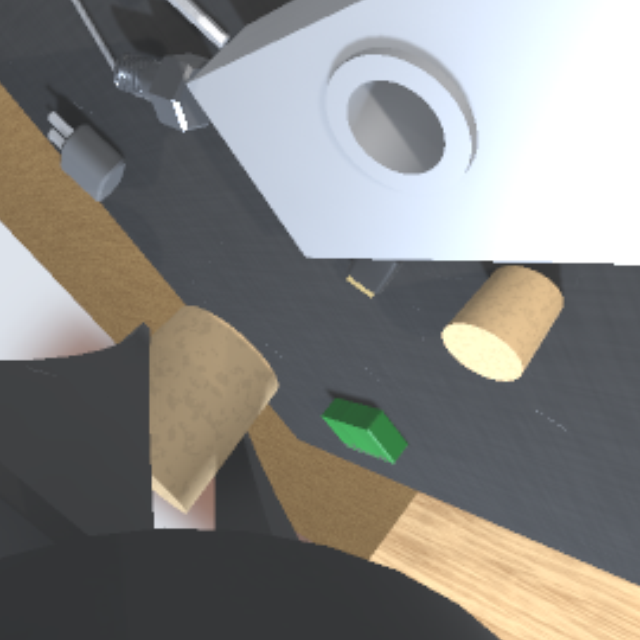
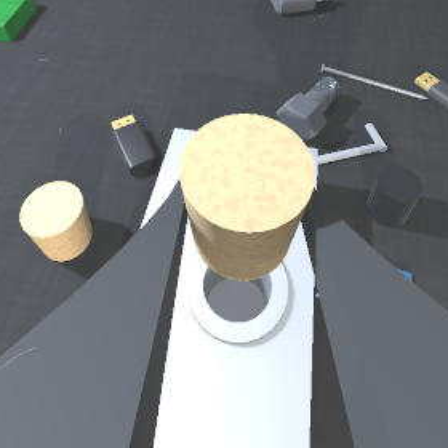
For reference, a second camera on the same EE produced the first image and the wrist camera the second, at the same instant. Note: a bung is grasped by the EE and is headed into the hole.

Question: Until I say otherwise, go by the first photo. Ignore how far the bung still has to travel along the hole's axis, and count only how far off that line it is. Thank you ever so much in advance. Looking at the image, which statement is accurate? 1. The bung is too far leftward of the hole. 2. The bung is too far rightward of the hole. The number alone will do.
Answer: 2

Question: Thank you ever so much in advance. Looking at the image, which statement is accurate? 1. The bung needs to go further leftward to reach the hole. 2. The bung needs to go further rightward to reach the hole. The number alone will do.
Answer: 1

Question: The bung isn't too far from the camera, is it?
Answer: No, it isn't.
